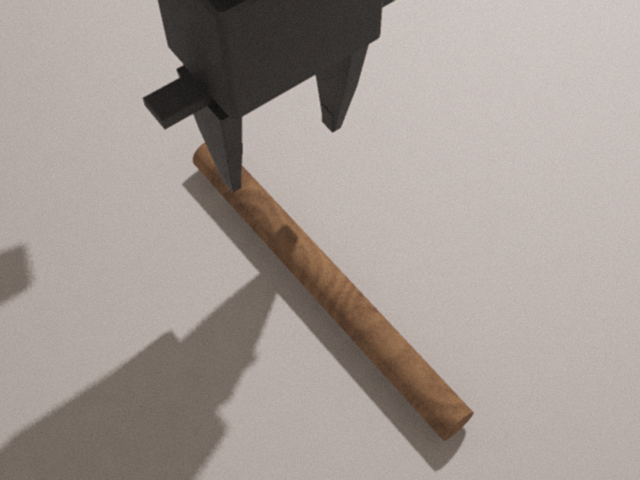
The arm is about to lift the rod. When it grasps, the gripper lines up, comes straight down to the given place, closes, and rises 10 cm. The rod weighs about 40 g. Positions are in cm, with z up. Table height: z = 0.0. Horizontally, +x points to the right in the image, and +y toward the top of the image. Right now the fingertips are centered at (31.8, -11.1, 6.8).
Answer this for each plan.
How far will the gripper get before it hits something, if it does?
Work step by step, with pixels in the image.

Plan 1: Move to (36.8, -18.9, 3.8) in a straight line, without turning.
Path of the gripper's tip: (282, 154) to (386, 321)
Height above the table: 6.8 cm to 3.8 cm
Nothing is in the way.
Answer: All the way
